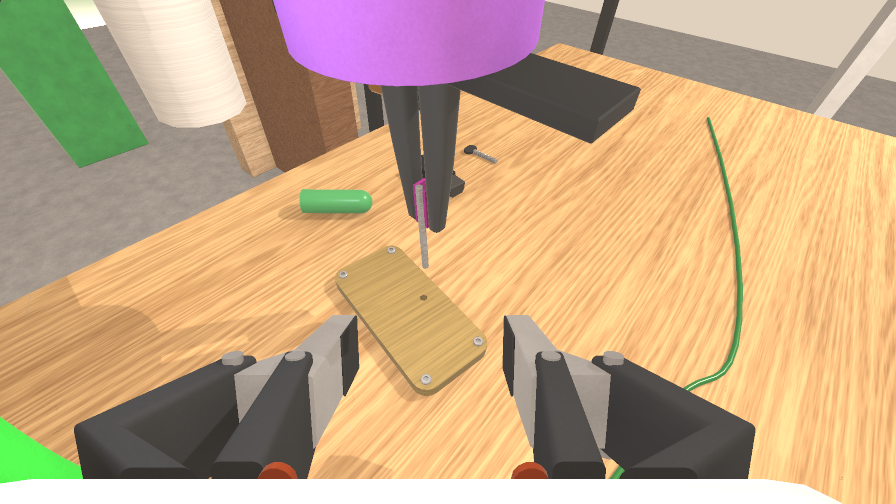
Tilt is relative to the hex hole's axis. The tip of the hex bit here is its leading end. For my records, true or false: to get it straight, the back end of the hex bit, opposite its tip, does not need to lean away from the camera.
True

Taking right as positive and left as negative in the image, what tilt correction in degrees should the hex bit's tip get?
-3°

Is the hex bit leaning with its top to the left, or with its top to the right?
Top to the left

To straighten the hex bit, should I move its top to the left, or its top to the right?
Top to the right

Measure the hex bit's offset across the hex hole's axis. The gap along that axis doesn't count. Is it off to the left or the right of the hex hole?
right

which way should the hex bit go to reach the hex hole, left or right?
left
